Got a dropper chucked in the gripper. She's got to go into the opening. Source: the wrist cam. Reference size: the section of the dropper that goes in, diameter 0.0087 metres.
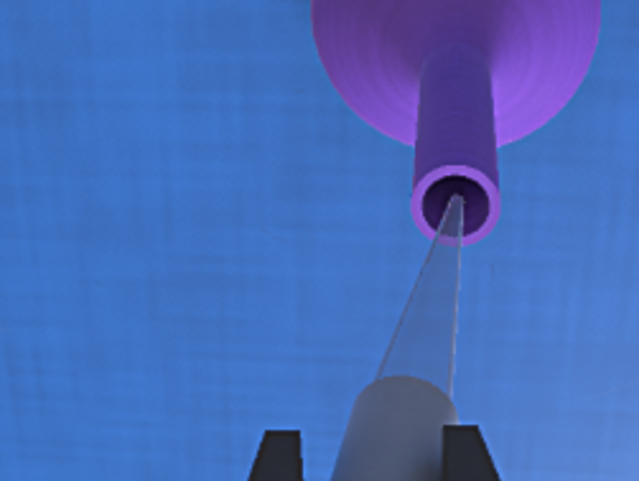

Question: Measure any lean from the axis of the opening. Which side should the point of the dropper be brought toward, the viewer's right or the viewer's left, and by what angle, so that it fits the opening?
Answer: The viewer's left, 5.4°

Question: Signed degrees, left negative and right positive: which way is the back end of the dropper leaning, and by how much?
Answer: -5.4°

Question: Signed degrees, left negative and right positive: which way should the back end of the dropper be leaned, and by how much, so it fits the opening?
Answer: +5.4°

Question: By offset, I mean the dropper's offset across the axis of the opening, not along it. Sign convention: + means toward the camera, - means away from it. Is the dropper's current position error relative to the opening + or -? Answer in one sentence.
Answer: The error is +.

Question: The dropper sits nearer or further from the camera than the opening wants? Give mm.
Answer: Nearer, 3 mm.
